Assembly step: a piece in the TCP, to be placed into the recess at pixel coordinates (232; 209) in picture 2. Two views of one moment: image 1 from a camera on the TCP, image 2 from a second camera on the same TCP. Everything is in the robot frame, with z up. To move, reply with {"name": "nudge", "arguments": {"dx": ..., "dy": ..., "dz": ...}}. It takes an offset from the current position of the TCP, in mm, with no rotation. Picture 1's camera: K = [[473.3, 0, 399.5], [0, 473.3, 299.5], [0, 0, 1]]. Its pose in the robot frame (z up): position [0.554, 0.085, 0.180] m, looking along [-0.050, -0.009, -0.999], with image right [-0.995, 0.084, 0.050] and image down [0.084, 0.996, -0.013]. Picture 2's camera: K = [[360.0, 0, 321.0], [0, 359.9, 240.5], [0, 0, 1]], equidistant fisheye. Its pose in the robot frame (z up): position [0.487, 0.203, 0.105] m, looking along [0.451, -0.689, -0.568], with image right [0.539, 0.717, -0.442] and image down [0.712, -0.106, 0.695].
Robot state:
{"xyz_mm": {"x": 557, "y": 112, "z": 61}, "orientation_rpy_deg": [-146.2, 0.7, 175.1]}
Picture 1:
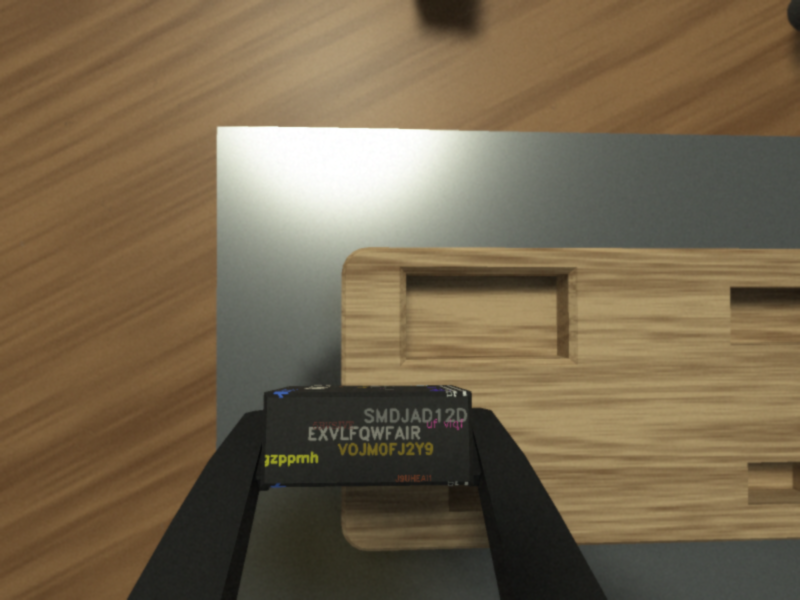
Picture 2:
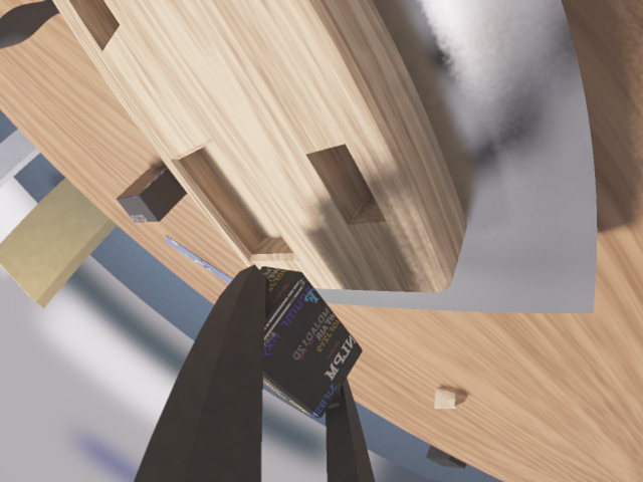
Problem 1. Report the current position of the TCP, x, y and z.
{"x": 557, "y": 112, "z": 61}
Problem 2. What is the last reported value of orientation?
[-146.2, 0.7, 175.1]
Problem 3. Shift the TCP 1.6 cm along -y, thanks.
{"name": "nudge", "arguments": {"dx": 0, "dy": -16, "dz": 0}}
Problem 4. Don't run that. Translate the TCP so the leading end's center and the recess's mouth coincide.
{"name": "nudge", "arguments": {"dx": -38, "dy": -24, "dz": -15}}
